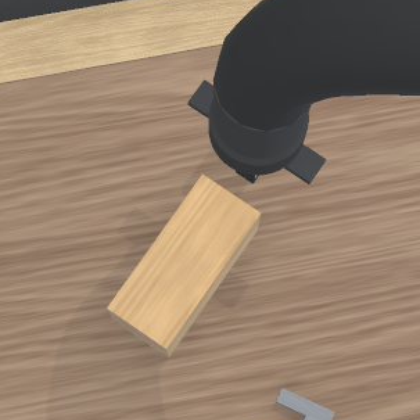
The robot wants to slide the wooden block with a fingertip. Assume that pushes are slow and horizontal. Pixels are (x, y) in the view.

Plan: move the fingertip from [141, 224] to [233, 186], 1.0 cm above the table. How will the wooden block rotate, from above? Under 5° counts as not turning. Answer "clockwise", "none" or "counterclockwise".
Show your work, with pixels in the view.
In the view, it goes mostly right.
The center of mass is at [185, 267]. Projected to the push's height, it's at [185, 272].
The push's line passes above the center of mass.
Pushing right, above the center of mass, turns it clockwise.
Answer: clockwise
